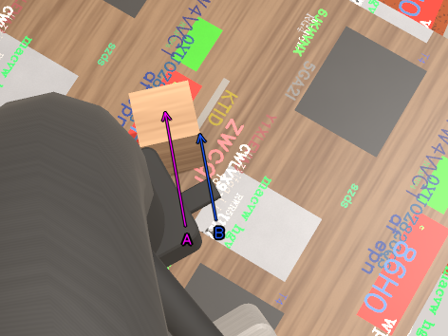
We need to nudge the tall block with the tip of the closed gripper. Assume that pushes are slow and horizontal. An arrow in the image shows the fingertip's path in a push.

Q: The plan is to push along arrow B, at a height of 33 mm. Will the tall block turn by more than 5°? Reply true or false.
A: true

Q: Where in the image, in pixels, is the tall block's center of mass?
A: (169, 132)

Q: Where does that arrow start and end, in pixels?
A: From (216, 220) to (200, 134)
